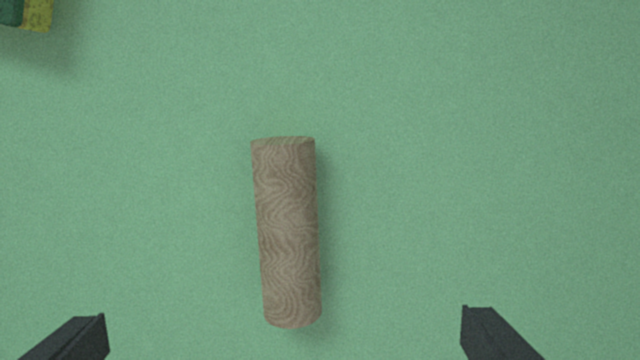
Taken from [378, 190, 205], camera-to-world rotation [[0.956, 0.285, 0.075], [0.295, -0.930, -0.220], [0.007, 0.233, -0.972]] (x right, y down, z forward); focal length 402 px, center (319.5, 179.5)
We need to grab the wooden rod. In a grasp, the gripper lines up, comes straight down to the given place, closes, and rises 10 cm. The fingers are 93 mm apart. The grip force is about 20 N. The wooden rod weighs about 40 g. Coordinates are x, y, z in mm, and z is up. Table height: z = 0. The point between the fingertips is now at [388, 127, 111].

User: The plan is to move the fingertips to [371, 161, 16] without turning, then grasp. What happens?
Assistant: It's held firmly, and lifts cleanly.

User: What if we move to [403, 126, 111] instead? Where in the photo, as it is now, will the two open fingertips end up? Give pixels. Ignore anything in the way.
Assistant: [159, 350] and [507, 342]
